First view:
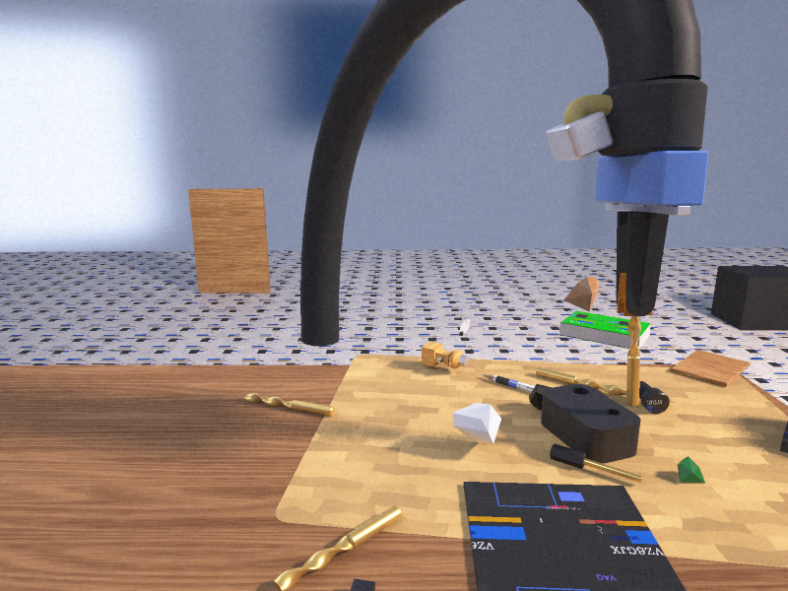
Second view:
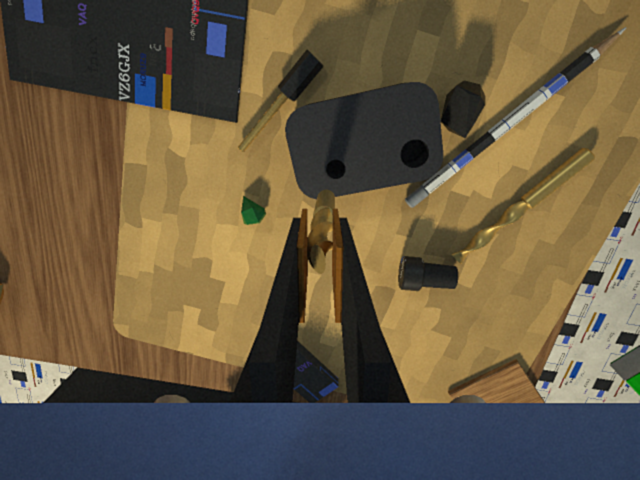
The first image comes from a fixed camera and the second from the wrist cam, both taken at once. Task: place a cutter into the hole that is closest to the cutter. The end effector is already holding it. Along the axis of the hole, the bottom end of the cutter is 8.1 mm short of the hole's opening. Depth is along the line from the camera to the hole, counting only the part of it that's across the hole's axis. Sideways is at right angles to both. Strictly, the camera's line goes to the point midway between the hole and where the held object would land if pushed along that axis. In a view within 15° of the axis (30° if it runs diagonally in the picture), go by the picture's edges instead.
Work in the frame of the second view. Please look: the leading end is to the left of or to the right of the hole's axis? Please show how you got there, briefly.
Leading end at (326, 198), hole at (335, 169)
Gap along the axis ≈ 8.1 mm
Pushed straight in, it lands at (327, 194)
Its miss has a component of 8.5 px to the left
Scale that way ≈ 1.92 px/mm
Offset = 8.5 / 1.92 = 4.4 mm
=> left

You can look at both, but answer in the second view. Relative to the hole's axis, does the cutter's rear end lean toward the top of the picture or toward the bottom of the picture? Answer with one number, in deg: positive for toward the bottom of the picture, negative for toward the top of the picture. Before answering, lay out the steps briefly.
Leading end at (326, 198)
50 mm back along its center line: (322, 223)
If it were straight, that would be at (319, 232)
The difference has a component of 9.4 px toward the top of the picture
At about 2.44 px/mm, that's 9.4 / 2.44 = 3.9 mm
Its rear end leans asin(3.9 / 50) = 4° that way, so its leading end points toward the bottom of the picture
=> -4

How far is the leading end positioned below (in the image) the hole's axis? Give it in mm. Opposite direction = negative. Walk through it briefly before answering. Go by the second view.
Leading end at (326, 198), hole at (335, 169)
Gap along the axis ≈ 8.1 mm
Pushed straight in, it lands at (327, 194)
Its miss has a component of 24.7 px toward the bottom of the picture
Scale that way ≈ 1.89 px/mm
Offset = 24.7 / 1.89 = 13.1 mm
=> +13.1

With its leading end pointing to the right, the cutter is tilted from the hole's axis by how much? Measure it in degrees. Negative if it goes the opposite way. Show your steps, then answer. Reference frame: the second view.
Leading end at (326, 198)
50 mm back along its center line: (322, 223)
If it were straight, that would be at (319, 232)
The difference has a component of 3.7 px to the right
At about 2.59 px/mm, that's 3.7 / 2.59 = 1.4 mm
Its rear end leans asin(1.4 / 50) = 2° that way, so its leading end points to the left
=> -2

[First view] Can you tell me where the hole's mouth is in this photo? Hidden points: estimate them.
(612, 411)

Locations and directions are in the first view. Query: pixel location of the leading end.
(632, 404)

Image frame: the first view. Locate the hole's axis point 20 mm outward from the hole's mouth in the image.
(615, 388)

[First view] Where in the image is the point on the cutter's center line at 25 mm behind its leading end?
(633, 374)

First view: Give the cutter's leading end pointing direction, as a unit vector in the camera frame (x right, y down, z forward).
[0.09, 0.97, 0.24]

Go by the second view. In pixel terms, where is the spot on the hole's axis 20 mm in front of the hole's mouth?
(334, 177)

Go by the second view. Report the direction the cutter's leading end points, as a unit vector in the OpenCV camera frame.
[0.04, -0.30, 0.95]

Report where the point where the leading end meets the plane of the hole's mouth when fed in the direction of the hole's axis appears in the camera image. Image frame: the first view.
(631, 413)
